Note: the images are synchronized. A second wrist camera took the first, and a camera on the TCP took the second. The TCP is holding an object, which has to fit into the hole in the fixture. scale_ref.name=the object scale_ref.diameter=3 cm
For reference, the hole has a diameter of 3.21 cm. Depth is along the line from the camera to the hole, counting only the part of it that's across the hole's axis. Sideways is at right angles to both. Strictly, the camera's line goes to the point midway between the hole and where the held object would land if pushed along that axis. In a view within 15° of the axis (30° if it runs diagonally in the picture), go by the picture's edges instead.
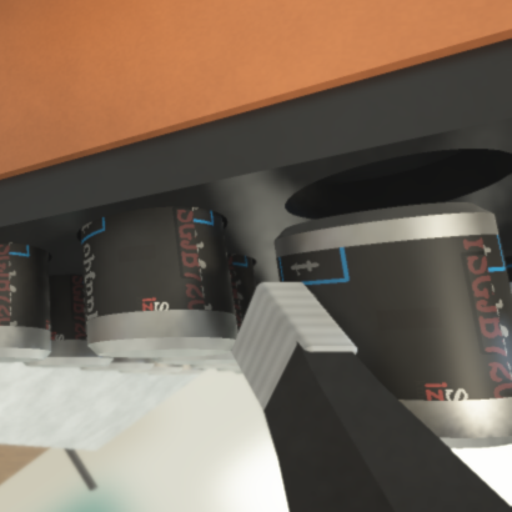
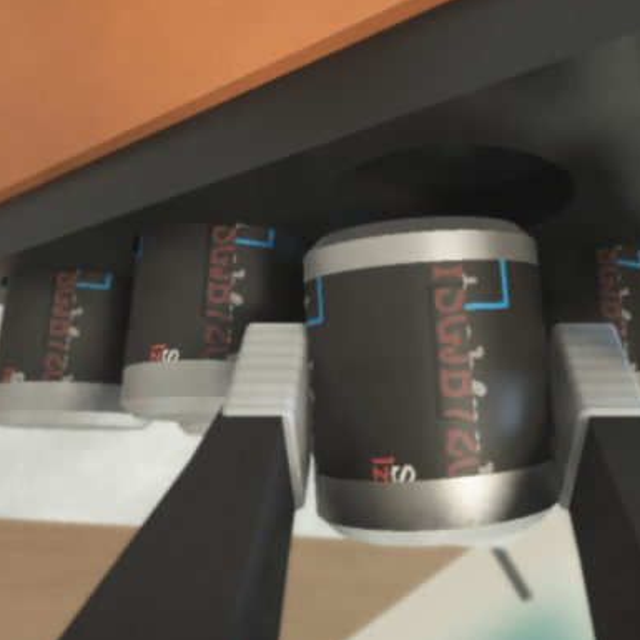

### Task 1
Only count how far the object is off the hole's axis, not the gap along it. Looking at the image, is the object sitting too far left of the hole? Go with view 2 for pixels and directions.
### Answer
Yes
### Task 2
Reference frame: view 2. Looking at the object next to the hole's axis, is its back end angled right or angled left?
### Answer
Right
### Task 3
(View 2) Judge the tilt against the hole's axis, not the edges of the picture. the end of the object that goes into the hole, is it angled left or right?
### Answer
left
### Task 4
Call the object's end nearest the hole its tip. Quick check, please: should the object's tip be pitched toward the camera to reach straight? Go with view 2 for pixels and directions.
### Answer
No
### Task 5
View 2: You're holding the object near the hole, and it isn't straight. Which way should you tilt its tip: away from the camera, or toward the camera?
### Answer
away
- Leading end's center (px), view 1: (370, 218)
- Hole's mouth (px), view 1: (389, 190)
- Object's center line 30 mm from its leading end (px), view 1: (401, 396)
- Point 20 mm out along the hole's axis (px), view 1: (416, 302)
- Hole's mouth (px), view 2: (451, 200)
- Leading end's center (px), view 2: (417, 238)
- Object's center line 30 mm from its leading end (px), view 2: (435, 475)
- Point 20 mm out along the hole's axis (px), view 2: (454, 350)
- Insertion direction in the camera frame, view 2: [0.00, -0.96, 0.28]
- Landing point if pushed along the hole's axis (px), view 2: (417, 200)
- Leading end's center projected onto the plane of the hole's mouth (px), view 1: (363, 190)
